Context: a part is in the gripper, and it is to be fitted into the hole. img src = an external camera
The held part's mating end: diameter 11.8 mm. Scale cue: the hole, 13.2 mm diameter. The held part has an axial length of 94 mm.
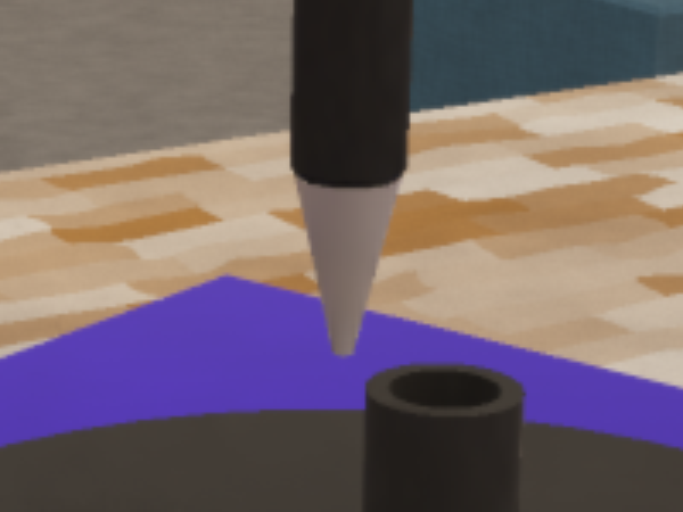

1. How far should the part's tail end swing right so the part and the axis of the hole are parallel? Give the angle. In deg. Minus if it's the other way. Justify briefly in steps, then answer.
Bottom at [342, 352]
30 mm back along its center line: [350, 91]
If it were straight, that would be at [350, 91]
The difference has a component of 0.0 px right
At about 9.24 px/mm, that's 0.0 / 9.24 = 0.0 mm
Its tail end leans asin(0.0 / 30) = 0° that way
Answer: 0
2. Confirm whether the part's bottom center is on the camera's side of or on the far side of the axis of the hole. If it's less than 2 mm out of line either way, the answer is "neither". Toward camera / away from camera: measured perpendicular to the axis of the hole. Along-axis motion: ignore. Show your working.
Bottom at [342, 352], hole at [444, 389]
Gap along the axis ≈ 7.6 mm
Pushed straight in, it lands at [341, 415]
Its miss has a component of 30.5 px towards the camera
Scale that way ≈ 2.98 px/mm
Offset = 30.5 / 2.98 = 10.2 mm
Answer: Camera's side
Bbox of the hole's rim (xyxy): [388, 370, 501, 408]
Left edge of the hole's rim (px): [388, 387]
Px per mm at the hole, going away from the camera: 2.9
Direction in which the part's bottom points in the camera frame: [0.00, 0.93, 0.36]
